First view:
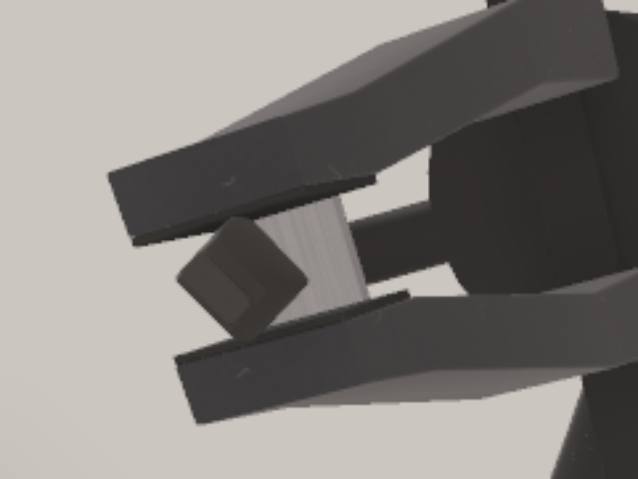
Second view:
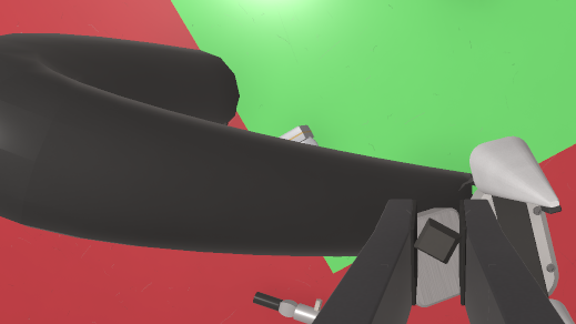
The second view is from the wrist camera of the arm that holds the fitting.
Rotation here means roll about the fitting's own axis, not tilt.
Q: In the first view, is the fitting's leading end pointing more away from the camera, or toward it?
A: Toward
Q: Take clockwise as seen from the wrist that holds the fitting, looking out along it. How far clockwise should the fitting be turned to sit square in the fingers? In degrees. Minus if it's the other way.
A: -29
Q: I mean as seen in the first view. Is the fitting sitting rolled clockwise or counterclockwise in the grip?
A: Counterclockwise
